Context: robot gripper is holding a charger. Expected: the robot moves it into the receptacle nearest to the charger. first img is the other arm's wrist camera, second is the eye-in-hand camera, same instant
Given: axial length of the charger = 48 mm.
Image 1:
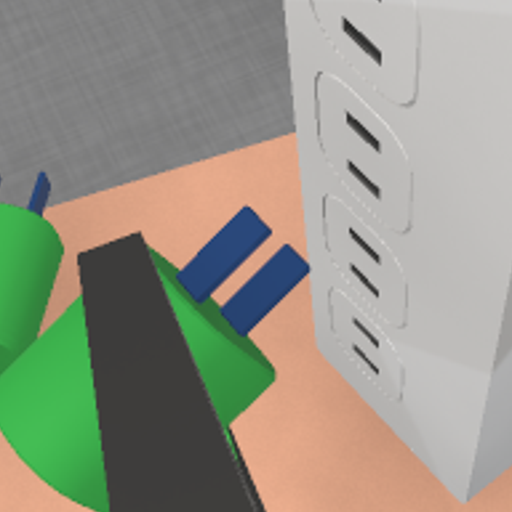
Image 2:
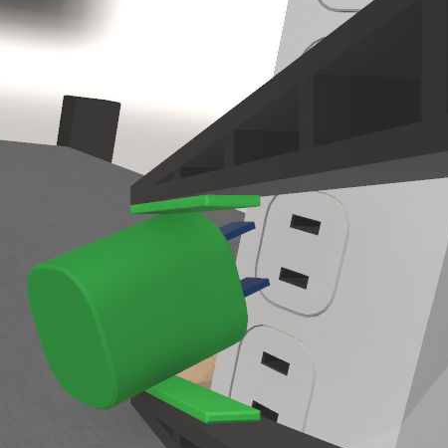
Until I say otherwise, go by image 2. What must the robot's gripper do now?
Swing the charger's rear end 19° up in the image and 5° closer to the camera, pivoting on its leading end. Roll it 14° clockwise, as seen from its rear end. Move the charger 3.3 mm farther from the camera. Then guide it straight in.
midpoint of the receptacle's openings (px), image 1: (363, 156)
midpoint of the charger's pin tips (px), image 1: (280, 237)
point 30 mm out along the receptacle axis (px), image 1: (211, 266)
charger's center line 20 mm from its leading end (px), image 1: (187, 329)
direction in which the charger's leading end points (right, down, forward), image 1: [0.71, -0.69, -0.10]
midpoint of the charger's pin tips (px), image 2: (252, 252)
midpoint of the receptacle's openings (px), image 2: (299, 251)
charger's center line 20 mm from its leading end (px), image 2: (181, 285)
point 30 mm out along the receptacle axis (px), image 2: (203, 252)
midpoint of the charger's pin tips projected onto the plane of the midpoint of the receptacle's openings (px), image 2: (311, 252)
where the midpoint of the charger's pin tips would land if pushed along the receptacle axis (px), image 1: (377, 167)
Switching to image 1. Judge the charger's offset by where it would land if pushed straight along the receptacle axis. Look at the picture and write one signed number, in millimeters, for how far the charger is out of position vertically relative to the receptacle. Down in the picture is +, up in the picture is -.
+2.6 mm
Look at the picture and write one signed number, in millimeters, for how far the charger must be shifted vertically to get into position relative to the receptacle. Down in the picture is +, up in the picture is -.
-2.6 mm
